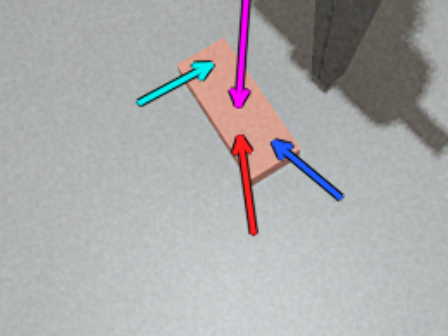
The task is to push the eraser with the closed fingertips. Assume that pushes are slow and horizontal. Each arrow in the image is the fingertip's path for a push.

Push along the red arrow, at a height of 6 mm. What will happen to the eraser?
It slides along with almost no turn.
